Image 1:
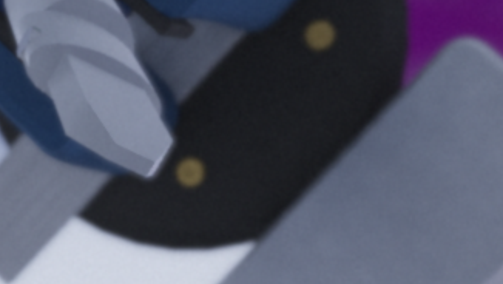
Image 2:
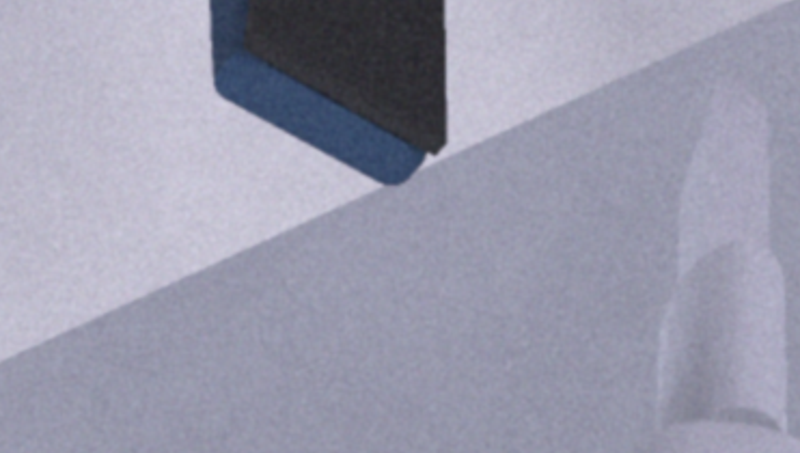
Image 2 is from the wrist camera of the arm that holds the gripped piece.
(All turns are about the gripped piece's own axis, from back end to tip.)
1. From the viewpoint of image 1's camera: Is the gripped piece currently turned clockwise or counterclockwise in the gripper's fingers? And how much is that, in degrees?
counterclockwise, 13°
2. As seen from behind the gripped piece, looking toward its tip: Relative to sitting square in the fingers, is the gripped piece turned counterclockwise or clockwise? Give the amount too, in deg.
clockwise, 13°
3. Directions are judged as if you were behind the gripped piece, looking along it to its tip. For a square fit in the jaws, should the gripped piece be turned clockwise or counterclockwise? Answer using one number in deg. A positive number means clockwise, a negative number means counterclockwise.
-13
